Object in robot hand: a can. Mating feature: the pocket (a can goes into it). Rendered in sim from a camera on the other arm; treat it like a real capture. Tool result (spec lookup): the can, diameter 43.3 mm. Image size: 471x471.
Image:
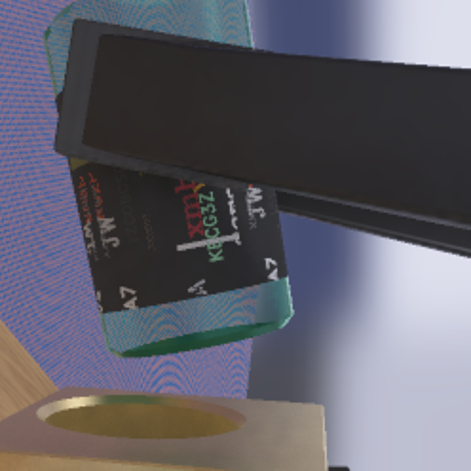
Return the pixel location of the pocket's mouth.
(142, 414)
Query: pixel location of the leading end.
(200, 339)
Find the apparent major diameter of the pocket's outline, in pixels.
193 px
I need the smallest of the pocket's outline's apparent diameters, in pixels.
40 px
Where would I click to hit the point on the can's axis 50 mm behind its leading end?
(159, 110)
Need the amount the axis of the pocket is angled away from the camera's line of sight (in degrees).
78 degrees
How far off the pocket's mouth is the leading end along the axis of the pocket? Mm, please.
18.1 mm
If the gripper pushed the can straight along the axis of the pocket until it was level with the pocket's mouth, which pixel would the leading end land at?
(196, 416)
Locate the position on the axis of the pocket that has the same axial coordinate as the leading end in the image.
(144, 337)
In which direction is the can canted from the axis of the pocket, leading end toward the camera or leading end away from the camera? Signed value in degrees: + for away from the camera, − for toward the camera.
-1
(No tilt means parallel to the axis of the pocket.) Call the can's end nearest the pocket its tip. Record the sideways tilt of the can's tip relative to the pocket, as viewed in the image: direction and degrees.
Right, 13°
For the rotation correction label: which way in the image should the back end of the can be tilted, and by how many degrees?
Right, 13°
